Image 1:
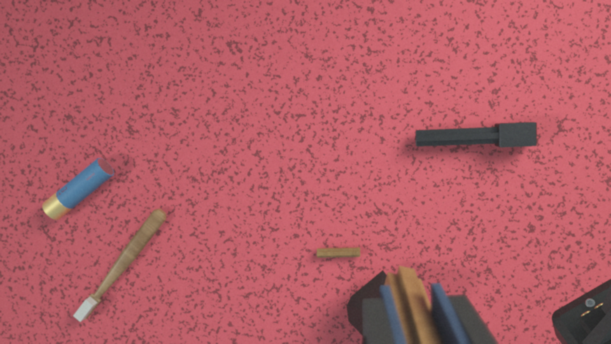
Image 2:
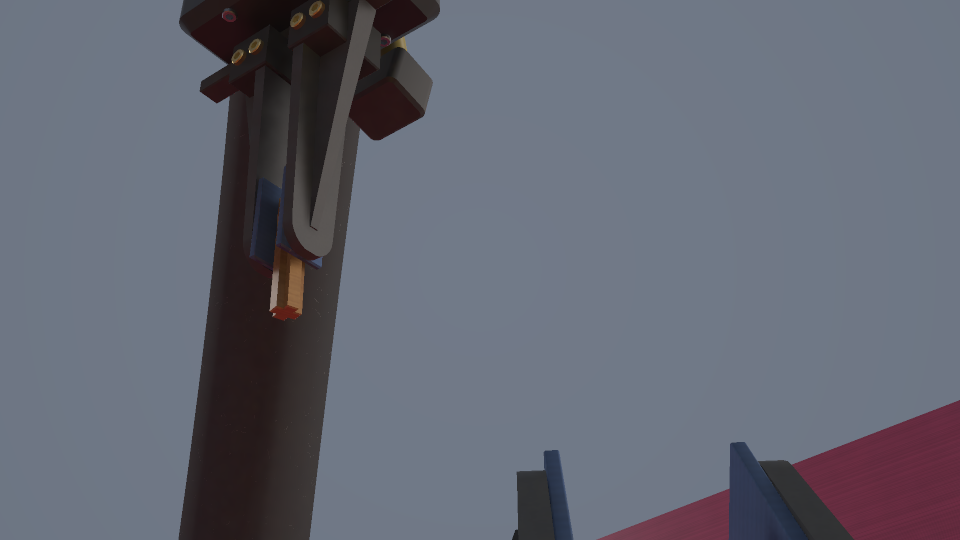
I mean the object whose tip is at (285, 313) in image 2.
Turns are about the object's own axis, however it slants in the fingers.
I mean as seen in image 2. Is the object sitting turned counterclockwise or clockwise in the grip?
counterclockwise
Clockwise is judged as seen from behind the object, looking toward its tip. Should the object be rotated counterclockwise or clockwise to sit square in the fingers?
counterclockwise
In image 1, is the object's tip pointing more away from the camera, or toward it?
away
